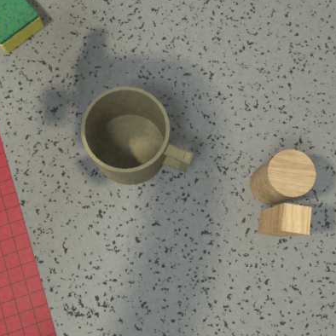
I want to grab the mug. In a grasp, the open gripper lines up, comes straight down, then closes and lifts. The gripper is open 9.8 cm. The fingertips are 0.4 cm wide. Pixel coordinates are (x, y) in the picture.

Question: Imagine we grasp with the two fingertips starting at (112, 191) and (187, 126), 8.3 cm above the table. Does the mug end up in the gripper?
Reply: No.
